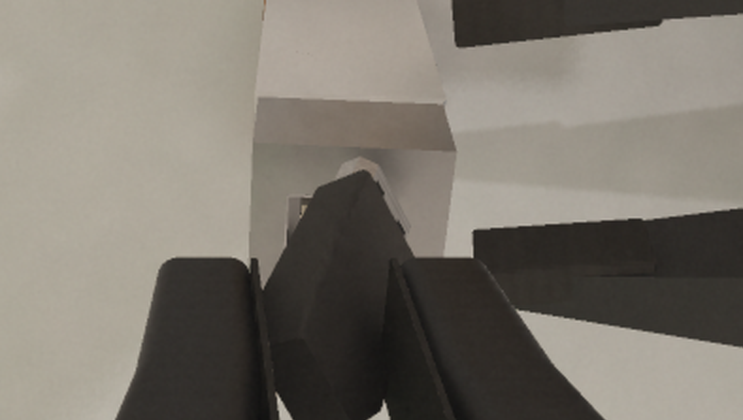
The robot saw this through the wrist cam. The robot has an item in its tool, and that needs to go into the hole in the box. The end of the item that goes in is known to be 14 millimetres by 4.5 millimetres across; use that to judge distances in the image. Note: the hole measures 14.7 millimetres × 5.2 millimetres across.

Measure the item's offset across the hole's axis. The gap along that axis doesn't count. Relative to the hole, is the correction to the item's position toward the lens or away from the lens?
Away from the lens
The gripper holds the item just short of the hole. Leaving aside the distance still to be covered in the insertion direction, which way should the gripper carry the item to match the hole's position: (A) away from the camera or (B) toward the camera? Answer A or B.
A
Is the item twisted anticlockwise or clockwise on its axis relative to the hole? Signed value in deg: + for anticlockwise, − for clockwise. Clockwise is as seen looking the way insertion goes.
31
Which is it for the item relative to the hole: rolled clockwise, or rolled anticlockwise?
anticlockwise
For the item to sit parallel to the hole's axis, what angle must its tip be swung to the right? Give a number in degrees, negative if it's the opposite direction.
-13
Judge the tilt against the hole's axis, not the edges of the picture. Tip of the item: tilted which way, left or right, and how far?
13° to the right
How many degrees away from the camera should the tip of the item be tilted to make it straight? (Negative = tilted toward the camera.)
-2°
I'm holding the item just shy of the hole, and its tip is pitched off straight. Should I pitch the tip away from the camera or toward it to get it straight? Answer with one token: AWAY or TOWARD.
TOWARD
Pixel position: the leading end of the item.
(380, 200)
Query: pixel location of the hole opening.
(304, 242)
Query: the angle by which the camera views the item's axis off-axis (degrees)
27 degrees
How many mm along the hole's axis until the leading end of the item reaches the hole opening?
6 mm
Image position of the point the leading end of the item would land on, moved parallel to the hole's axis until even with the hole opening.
(377, 180)
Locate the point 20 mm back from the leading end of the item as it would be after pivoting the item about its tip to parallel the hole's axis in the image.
(390, 275)
